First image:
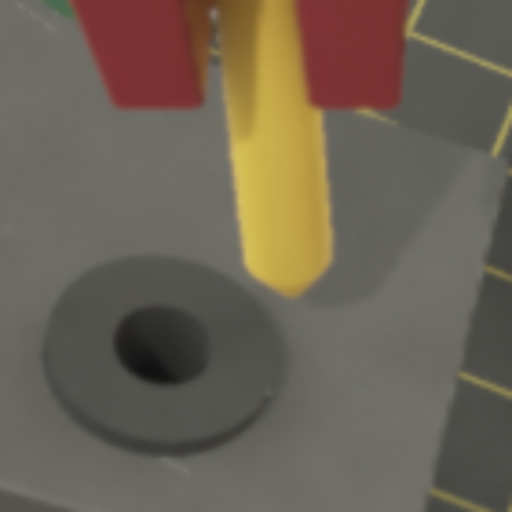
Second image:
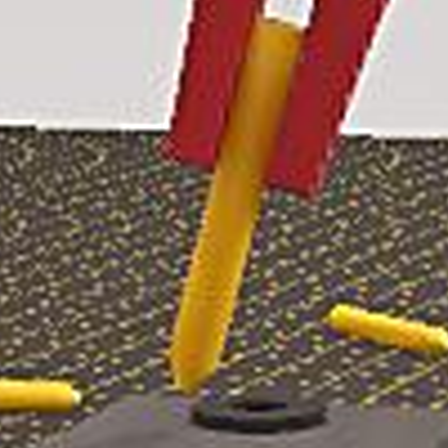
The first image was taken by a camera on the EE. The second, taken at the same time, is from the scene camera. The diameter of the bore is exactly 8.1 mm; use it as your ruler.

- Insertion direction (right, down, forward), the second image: [0.02, 0.98, 0.21]
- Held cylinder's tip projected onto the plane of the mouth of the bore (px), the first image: (285, 312)
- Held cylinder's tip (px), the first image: (292, 289)
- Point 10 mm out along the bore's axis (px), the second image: (258, 335)
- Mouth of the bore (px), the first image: (163, 345)
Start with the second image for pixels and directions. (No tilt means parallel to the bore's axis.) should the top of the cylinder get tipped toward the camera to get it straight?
no
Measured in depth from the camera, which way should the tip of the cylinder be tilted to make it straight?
Toward the camera
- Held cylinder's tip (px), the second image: (185, 389)
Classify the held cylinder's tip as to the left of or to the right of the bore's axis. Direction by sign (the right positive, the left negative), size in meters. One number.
-0.010
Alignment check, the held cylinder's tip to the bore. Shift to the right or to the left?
Right
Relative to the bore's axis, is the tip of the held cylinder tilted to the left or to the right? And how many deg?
14 degrees left
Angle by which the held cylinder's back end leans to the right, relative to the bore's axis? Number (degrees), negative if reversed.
14
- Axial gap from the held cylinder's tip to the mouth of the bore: 0.003 m
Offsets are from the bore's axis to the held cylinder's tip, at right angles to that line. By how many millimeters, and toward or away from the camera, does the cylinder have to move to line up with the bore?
4 mm away from the camera.
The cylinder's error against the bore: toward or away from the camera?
Toward
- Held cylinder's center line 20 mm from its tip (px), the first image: (274, 108)
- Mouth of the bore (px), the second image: (258, 406)
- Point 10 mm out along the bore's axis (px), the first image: (181, 268)
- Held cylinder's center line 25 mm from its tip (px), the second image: (230, 216)
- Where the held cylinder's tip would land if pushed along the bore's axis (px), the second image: (185, 412)
